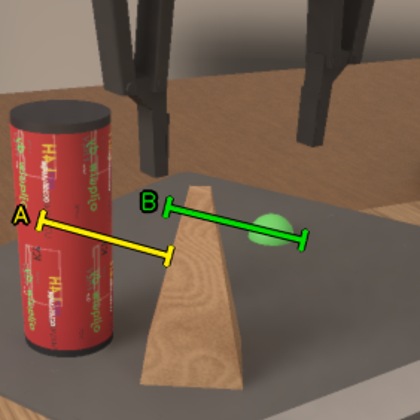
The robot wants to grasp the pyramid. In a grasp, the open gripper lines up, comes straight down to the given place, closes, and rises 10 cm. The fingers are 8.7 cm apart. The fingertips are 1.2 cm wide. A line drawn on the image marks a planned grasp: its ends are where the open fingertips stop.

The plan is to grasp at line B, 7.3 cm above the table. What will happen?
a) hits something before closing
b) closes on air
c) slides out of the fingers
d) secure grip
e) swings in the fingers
b
